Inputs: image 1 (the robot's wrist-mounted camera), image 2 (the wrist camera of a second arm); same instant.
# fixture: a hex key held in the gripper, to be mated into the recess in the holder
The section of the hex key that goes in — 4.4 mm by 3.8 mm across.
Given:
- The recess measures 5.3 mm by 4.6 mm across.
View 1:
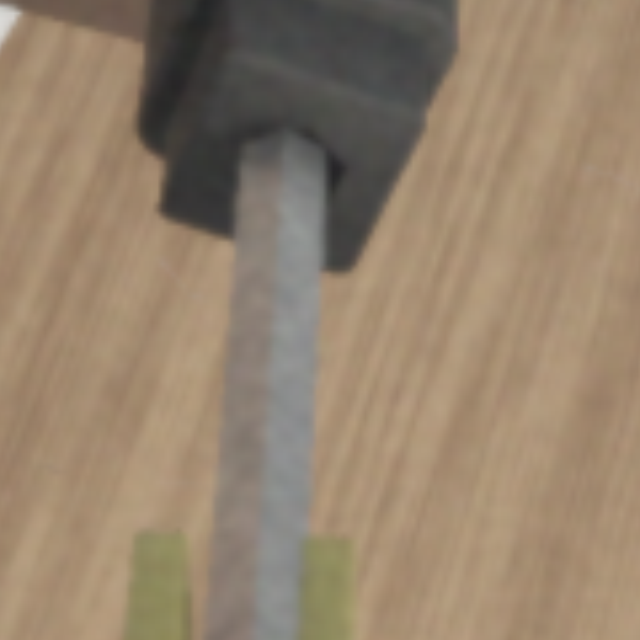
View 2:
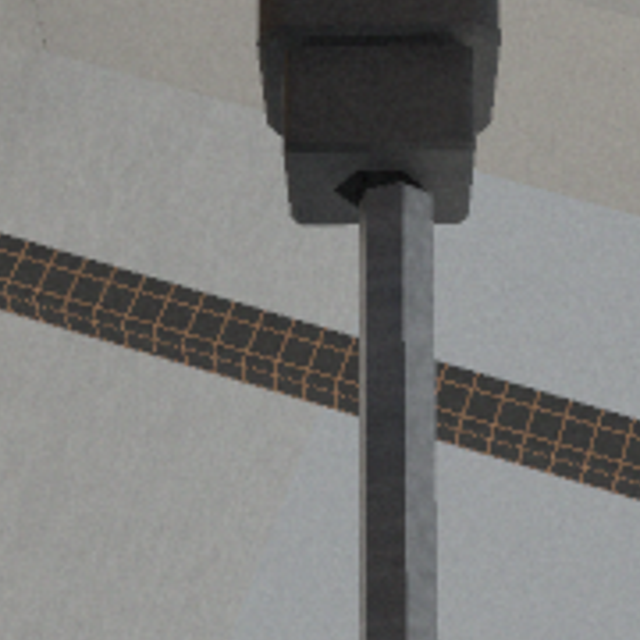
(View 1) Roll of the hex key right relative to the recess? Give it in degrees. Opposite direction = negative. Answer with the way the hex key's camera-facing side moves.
-19

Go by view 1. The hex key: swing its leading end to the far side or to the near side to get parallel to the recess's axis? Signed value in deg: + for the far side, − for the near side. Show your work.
If it were straight, the hex key would be seen about 38° from end-on
It's seen about 38° from end-on
Its rear end leans 38 - 38 = 0°
=> 0

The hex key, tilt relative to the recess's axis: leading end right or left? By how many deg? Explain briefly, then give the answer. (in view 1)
Leading end at [284, 163]
20 mm back along its center line: [265, 465]
If it were straight, that would be at [265, 464]
The difference has a component of 0.2 px right
At about 24.62 px/mm, that's 0.2 / 24.62 = 0.0 mm
Its rear end leans asin(0.0 / 20) = 0° that way
=> 0°

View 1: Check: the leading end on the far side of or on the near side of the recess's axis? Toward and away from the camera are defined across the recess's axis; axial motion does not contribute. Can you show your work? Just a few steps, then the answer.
View 1: leading end at [284, 163], recess at [290, 172]
View 2: leading end at [395, 196], recess at [379, 189]
Let g be the gap along the axis, d the offset away from view 1's camera, and s the offset to the right in view 1
s ≈ -0.3 mm
In view 1 it looks -0.4 mm out along the axis: 0.61 g + 0.79 d = -0.4
In view 2 it looks 0.4 mm out along the axis: 0.89 g + 0.14 d + 0.43 s = 0.4
Solving: g = 0.8 mm, d = -1.1 mm
=> near side
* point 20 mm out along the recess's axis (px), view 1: [273, 470]
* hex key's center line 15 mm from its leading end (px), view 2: [396, 449]
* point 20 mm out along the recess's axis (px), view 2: [381, 528]
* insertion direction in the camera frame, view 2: [0.00, -0.96, 0.27]
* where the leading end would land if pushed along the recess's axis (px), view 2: [395, 184]
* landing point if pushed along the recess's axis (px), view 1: [284, 153]

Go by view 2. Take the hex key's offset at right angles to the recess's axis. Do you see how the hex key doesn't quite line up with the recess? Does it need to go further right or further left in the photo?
It needs to go further left.

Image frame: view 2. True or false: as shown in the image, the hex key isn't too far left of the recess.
True
